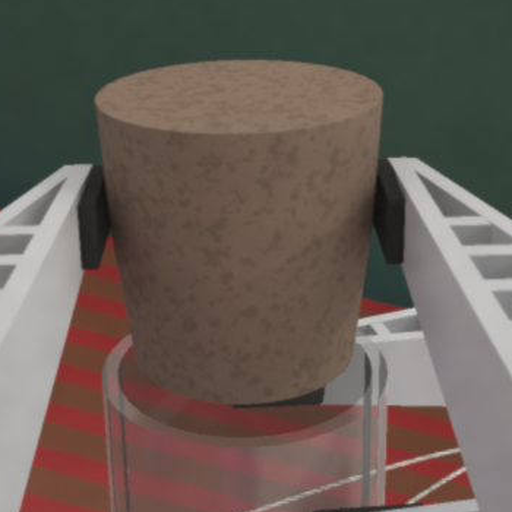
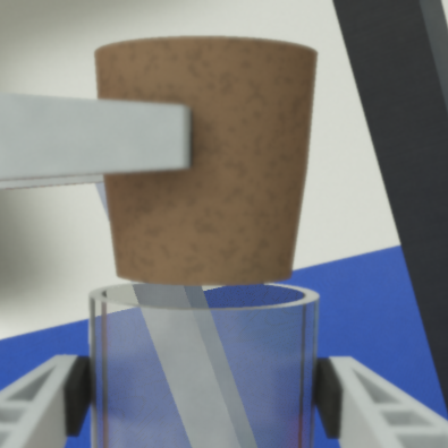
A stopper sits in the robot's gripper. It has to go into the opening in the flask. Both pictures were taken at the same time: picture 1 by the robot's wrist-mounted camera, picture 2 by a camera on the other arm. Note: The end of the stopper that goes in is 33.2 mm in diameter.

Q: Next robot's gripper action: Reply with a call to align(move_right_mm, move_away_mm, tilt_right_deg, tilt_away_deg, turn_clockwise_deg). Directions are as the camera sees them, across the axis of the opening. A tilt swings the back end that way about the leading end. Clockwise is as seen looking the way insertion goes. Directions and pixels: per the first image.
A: align(0.0, 0.0, 0, 0, 0)
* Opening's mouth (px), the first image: [244, 366]
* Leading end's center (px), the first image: [244, 346]
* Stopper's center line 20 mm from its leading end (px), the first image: [241, 206]
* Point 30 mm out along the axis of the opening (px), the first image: [239, 153]
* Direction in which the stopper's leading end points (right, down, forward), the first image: [0.02, 0.95, 0.32]
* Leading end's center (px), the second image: [203, 275]
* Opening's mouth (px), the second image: [203, 293]
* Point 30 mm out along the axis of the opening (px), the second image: [205, 107]
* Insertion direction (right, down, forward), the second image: [-0.01, 0.98, 0.19]
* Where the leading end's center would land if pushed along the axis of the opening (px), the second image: [203, 293]
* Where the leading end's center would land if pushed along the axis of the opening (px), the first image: [244, 366]
